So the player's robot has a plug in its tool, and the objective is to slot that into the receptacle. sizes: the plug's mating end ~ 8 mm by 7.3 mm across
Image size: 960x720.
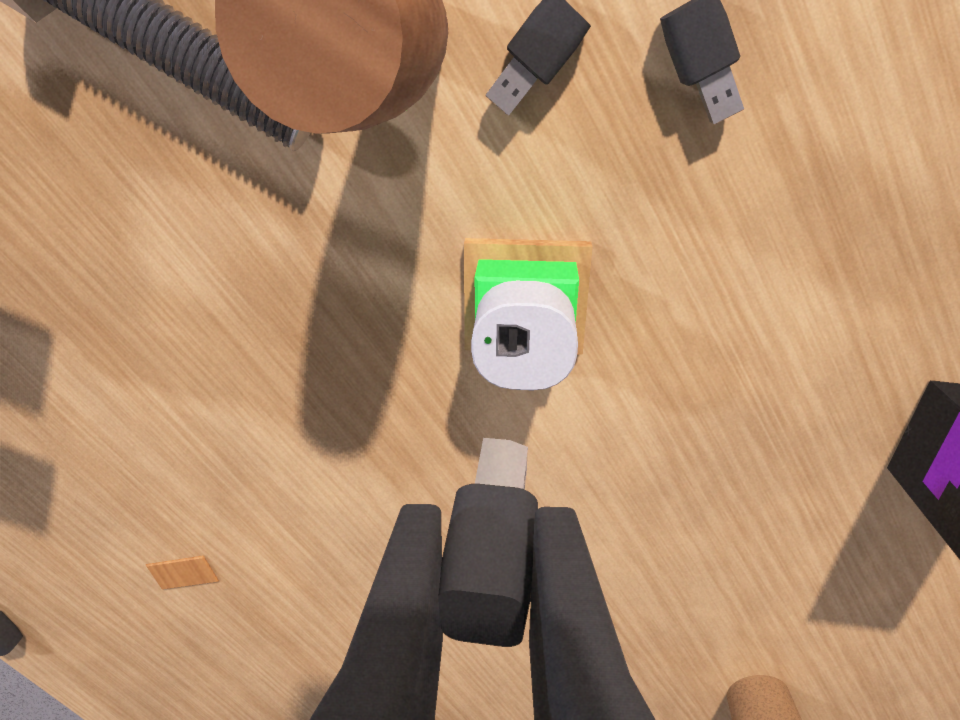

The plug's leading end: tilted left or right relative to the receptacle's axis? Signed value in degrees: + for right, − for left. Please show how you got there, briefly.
Leading end at (505, 455)
20 mm back along its center line: (490, 559)
If it were straight, that would be at (500, 542)
The difference has a component of 9.0 px left
At about 7.12 px/mm, that's 9.0 / 7.12 = 1.3 mm
Its back end leans asin(1.3 / 20) = 4° that way, so its leading end points right
Answer: 4
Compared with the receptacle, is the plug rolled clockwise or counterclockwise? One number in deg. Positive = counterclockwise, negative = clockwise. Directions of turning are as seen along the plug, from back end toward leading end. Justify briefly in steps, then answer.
Across its leading end, its midline runs from (483, 453) to (527, 457)
Matched to the receptacle, that would run from (483, 453) to (527, 457)
So it's rolled about 0°
Answer: 0
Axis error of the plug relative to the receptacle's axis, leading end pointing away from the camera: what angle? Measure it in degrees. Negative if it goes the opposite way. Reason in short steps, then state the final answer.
If it were straight, the plug would be seen about 37° from end-on
It's seen about 48° from end-on
Its back end leans 48 - 37 = 11° farther from the camera, so its leading end points closer to the camera
Answer: -11
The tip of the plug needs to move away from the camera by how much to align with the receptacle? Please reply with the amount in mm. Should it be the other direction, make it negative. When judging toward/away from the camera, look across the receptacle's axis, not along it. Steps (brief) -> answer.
Leading end at (505, 455), receptacle at (512, 340)
Gap along the axis ≈ 64.9 mm
Pushed straight in, it lands at (515, 302)
Its miss has a component of 38.2 px closer to the camera
Scale that way ≈ 3.49 px/mm
Offset = 38.2 / 3.49 = 10.9 mm
Answer: 10.9
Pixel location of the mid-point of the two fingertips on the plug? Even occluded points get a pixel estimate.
(486, 579)
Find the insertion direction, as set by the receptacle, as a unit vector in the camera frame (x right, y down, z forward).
[0.07, -0.47, 0.88]
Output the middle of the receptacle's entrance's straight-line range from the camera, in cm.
16.8 cm
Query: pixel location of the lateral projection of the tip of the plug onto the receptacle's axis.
(502, 506)
